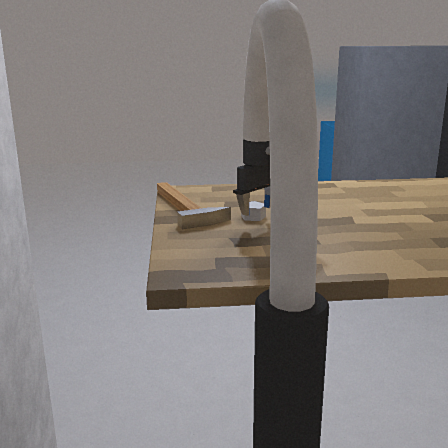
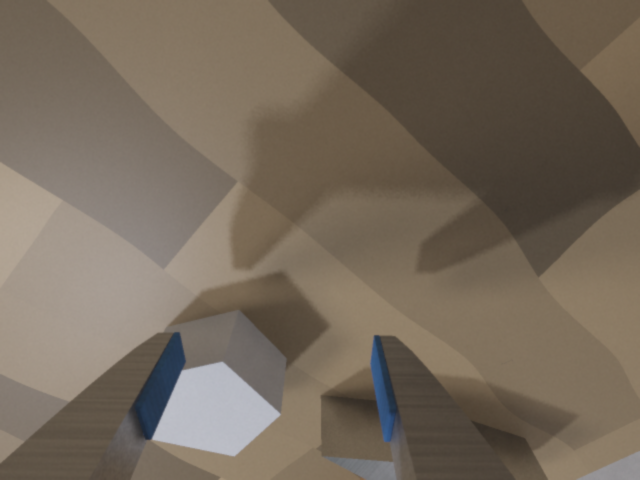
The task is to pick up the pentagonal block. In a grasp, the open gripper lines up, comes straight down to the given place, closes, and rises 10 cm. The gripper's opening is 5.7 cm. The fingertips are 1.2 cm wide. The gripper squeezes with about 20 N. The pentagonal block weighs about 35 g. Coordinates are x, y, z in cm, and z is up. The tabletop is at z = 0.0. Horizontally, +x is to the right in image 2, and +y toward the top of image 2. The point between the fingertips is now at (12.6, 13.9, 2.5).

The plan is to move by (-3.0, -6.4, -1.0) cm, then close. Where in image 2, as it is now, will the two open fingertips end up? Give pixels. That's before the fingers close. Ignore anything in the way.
(147, 446) and (286, 447)

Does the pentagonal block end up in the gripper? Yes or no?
No
